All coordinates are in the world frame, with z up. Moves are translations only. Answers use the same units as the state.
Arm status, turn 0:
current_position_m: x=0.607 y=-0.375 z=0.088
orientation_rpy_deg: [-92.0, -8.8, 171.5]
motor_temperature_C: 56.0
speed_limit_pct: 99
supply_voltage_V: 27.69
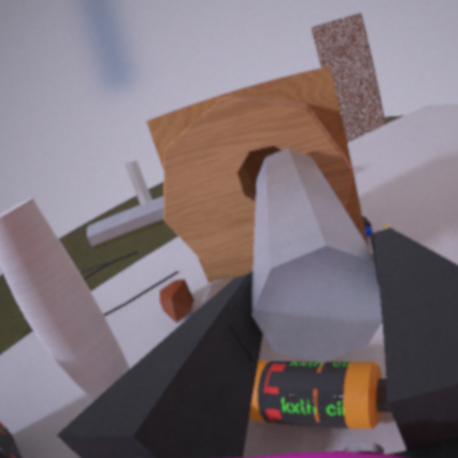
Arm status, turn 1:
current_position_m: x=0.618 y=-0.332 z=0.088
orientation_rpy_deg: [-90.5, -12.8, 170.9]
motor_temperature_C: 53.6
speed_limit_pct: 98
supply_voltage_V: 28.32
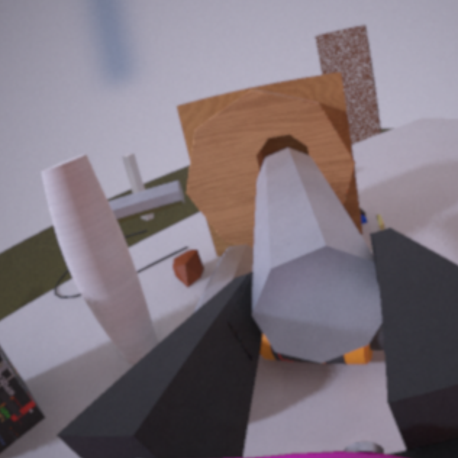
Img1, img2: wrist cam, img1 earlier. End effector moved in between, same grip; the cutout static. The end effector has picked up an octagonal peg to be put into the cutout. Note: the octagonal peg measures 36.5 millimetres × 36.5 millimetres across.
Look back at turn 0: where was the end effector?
x=0.607 y=-0.375 z=0.088
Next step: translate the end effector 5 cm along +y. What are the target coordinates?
x=0.618 y=-0.282 z=0.088
